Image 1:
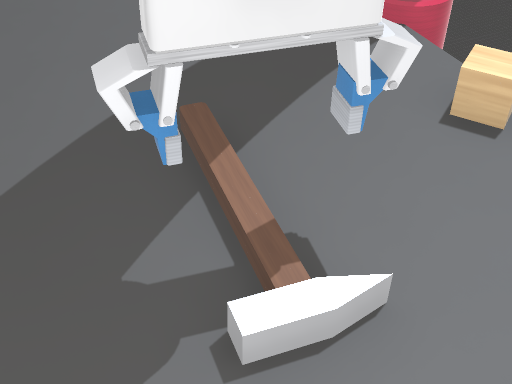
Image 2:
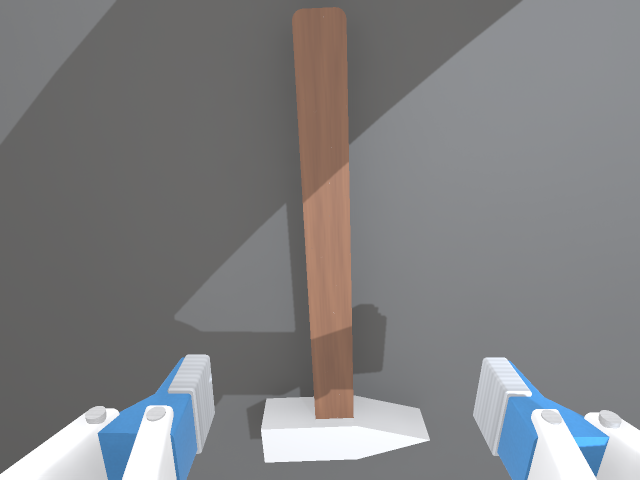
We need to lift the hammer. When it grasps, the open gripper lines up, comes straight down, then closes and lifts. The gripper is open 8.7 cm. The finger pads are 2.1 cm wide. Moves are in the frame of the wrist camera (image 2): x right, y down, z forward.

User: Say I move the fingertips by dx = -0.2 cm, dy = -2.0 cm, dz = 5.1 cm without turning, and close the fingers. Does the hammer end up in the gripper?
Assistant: Yes.

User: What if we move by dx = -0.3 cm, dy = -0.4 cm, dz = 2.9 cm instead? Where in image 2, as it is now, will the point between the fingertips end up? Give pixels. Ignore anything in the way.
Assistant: (332, 349)

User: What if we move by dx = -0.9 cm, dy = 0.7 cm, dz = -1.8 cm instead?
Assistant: (316, 432)
